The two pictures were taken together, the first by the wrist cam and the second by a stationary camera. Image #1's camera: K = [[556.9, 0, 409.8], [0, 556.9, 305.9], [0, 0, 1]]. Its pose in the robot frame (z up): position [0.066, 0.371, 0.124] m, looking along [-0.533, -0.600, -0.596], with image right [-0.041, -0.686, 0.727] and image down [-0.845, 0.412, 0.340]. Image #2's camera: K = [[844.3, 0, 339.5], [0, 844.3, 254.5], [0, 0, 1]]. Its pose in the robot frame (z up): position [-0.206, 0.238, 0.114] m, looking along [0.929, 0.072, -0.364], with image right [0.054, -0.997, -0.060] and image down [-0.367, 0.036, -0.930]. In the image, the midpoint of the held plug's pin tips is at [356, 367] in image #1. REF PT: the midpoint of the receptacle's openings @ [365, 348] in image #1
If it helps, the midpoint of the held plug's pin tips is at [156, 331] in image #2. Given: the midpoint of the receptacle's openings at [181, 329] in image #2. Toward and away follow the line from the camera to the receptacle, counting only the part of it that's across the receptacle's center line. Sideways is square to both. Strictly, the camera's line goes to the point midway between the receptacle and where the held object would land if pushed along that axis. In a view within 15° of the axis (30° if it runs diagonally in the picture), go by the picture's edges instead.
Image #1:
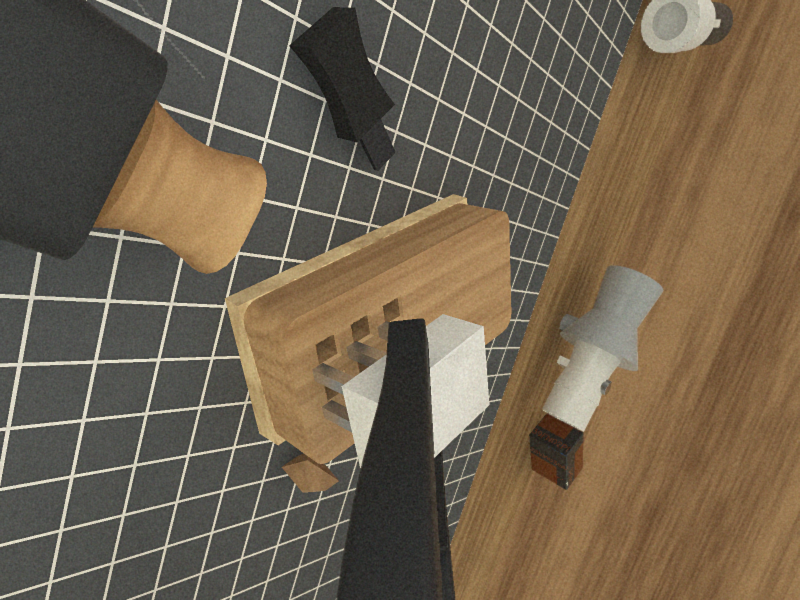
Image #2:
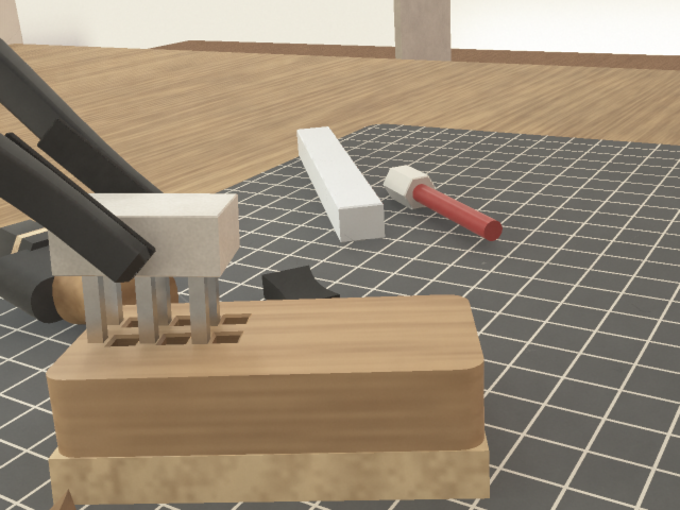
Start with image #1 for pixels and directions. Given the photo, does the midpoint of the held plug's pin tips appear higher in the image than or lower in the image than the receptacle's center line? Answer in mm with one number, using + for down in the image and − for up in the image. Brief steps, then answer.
Leading end at [356, 367], receptacle at [365, 348]
Gap along the axis ≈ 0.9 mm
Pushed straight in, it lands at [354, 366]
Its miss has a component of 21.6 px down in the image
Scale that way ≈ 3.63 px/mm
Offset = 21.6 / 3.63 = 6.0 mm
Answer: +6.0
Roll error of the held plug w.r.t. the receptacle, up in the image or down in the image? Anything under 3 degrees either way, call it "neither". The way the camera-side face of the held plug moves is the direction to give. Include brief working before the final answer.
Across its leading end, its midline runs from [318, 394] to [390, 344]
Matched to the receptacle, that would run from [318, 394] to [390, 344]
So it's rolled about 0°
Answer: neither
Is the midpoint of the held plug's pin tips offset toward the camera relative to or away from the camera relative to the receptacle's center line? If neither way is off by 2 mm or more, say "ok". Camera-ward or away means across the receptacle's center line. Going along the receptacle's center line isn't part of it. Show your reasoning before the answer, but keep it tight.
Image #1: leading end at [356, 367], receptacle at [365, 348]
Image #2: leading end at [156, 331], receptacle at [181, 329]
Let g be the gap along the axis, d the offset away from image #1's camera, and s the offset downward in image #1
s ≈ 6.0 mm
In image #1 it looks -0.1 mm out along the axis: 0.74 g + 0.68 d - 0.02 s = -0.1
In image #2 it looks 0.2 mm out along the axis: 0.94 g - 0.31 d - 0.15 s = 0.2
Solving: g = 0.9 mm, d = -0.9 mm
Answer: ok
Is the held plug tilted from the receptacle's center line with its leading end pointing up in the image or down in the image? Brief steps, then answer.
Leading end at [356, 367]
30 mm back along its center line: [441, 404]
If it were straight, that would be at [438, 409]
The difference has a component of 5.8 px up in the image
At about 4.18 px/mm, that's 5.8 / 4.18 = 1.4 mm
Its back end leans asin(1.4 / 30) = 3° that way, so its leading end points down in the image
Answer: down
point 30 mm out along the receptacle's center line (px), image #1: [447, 386]
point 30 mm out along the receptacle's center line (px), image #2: [167, 207]
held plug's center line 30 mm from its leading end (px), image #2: [147, 207]
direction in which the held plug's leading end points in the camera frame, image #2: [0.01, 0.96, 0.26]
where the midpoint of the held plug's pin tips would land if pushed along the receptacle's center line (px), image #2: [156, 335]
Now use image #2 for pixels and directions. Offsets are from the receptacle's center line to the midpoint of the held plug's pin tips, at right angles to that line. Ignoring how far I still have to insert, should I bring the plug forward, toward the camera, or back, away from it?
I should bring it back.
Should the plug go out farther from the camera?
Yes
